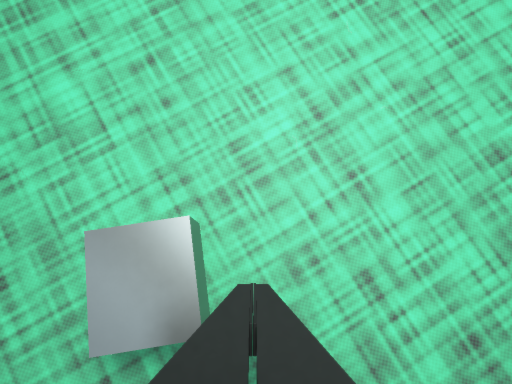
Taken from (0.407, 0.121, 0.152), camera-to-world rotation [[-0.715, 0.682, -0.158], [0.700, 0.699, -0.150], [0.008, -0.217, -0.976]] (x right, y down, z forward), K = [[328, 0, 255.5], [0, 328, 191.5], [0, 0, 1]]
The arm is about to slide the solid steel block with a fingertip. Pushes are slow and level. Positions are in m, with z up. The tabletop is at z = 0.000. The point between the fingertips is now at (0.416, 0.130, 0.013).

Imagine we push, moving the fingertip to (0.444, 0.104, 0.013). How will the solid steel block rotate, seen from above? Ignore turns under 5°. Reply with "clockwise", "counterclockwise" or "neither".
clockwise

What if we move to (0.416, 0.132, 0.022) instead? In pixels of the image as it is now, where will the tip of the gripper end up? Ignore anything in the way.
(255, 303)
